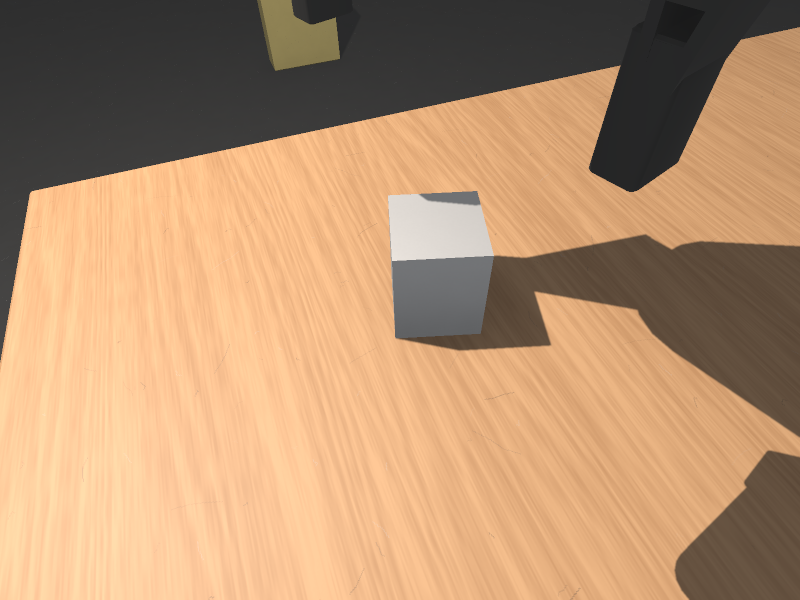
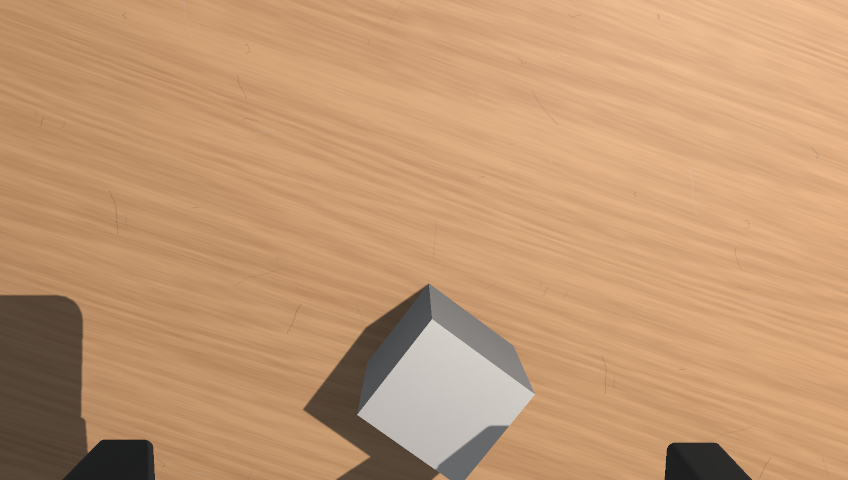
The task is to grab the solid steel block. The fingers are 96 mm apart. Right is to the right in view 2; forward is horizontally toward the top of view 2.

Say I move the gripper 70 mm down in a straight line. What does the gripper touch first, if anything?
Nothing
